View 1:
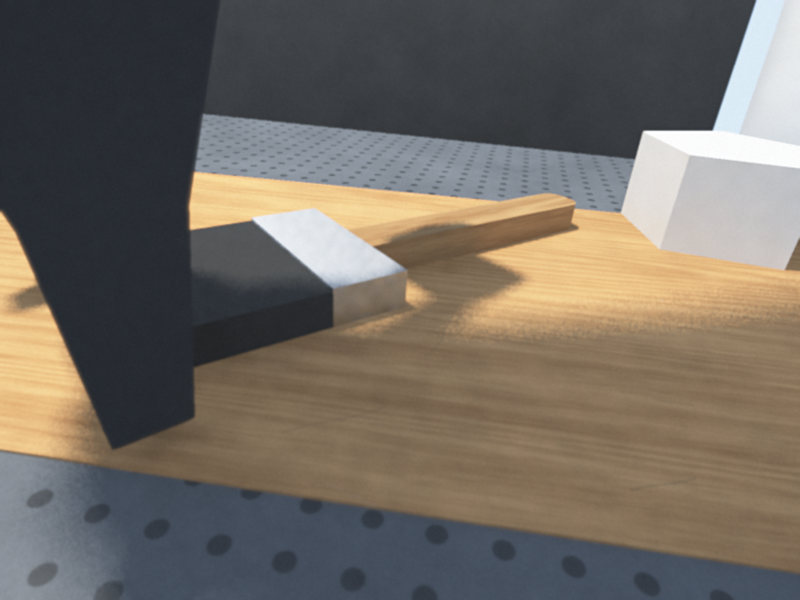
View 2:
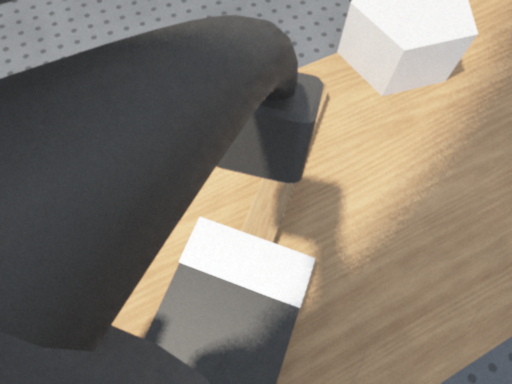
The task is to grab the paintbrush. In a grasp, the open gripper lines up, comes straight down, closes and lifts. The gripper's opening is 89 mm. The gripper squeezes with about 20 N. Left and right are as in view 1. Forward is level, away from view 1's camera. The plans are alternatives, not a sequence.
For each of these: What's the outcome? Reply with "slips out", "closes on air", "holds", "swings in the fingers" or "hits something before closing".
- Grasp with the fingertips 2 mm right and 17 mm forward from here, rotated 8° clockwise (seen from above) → holds
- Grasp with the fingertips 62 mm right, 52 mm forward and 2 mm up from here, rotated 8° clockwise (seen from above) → holds
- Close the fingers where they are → closes on air
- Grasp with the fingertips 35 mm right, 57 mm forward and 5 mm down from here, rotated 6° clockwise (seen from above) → hits something before closing
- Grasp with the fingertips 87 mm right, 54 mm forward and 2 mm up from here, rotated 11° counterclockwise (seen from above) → hits something before closing
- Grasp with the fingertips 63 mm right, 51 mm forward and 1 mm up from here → holds
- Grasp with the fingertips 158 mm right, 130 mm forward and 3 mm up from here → hits something before closing
